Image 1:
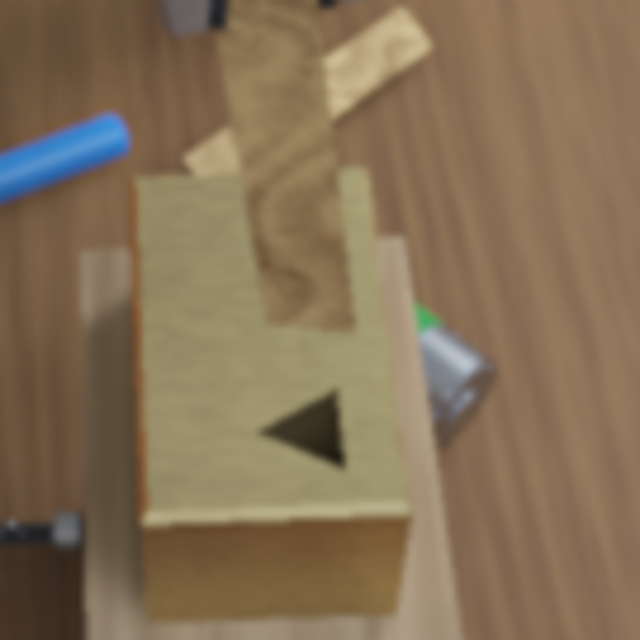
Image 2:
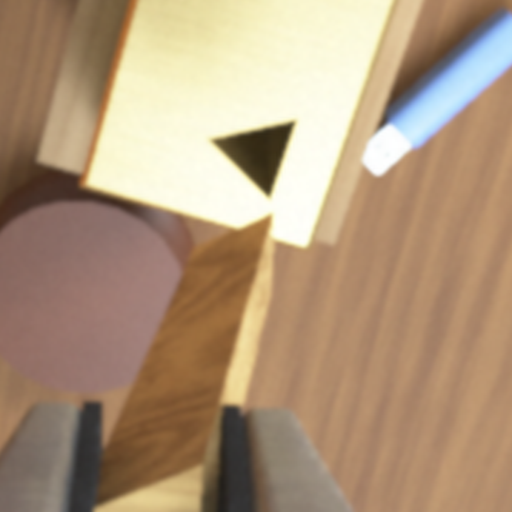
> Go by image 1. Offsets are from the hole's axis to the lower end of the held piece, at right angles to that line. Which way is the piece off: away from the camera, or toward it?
toward
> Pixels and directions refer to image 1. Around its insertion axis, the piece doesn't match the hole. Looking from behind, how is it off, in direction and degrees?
Counter-clockwise by 14°
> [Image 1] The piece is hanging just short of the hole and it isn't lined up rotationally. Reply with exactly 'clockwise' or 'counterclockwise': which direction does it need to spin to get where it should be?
clockwise
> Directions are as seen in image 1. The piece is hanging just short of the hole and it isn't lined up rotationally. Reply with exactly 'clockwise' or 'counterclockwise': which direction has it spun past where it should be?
counterclockwise
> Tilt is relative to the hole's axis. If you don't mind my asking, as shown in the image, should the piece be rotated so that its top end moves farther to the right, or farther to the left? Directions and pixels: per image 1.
Its top end should move 7° farther to the right.
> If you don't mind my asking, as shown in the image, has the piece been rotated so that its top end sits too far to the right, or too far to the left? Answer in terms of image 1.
Its top end sits 7° too far to the left.
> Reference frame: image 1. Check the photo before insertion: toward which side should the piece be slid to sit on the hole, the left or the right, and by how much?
The right, 0.8 mm
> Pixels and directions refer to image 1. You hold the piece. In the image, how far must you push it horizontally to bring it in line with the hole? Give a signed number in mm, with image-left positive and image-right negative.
-0.8 mm
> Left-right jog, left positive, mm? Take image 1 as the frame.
-0.8 mm
